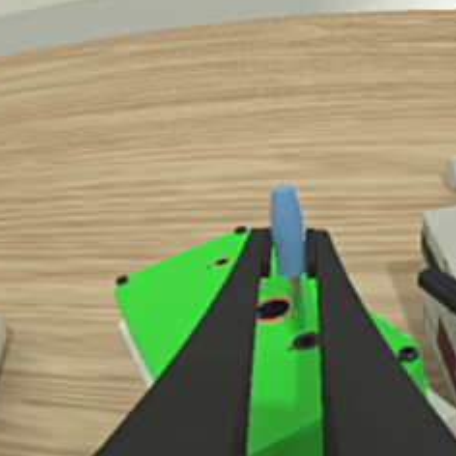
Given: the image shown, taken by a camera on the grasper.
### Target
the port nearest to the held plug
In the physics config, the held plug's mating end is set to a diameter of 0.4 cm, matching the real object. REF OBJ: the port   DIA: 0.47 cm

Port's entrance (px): (307,341)
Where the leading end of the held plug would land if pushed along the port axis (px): (303,340)
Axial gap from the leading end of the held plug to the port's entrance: 4.4 mm
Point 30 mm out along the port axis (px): (281,246)
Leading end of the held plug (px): (299,327)
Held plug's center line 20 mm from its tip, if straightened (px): (282,265)
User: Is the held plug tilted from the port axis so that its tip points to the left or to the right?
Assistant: Left
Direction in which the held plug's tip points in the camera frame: [0.11, 0.90, 0.41]
